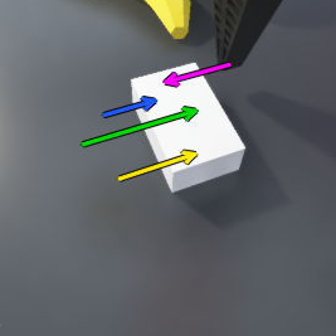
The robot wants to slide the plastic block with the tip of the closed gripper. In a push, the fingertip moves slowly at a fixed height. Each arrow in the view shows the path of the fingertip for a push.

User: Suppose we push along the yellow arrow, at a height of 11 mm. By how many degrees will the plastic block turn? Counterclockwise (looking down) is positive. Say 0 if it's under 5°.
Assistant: 28
